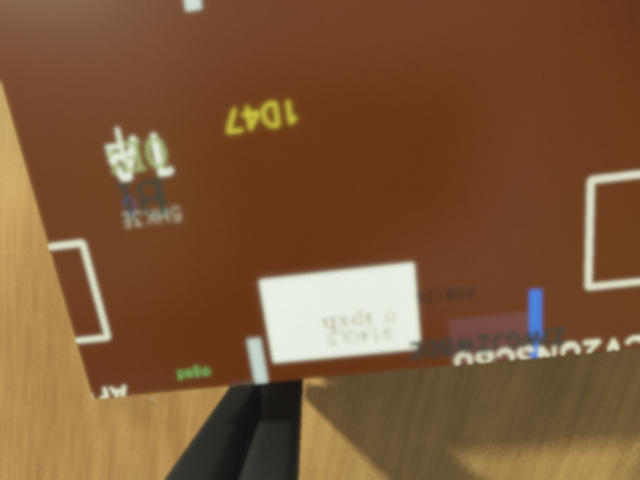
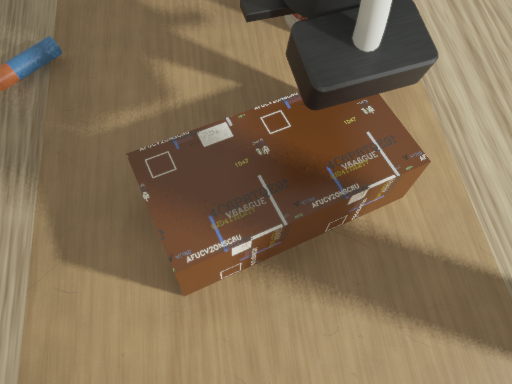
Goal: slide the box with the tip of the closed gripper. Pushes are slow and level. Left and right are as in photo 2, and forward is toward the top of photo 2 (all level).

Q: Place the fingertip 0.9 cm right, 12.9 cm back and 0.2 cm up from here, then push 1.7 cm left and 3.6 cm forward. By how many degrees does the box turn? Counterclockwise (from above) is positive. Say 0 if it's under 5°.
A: 11
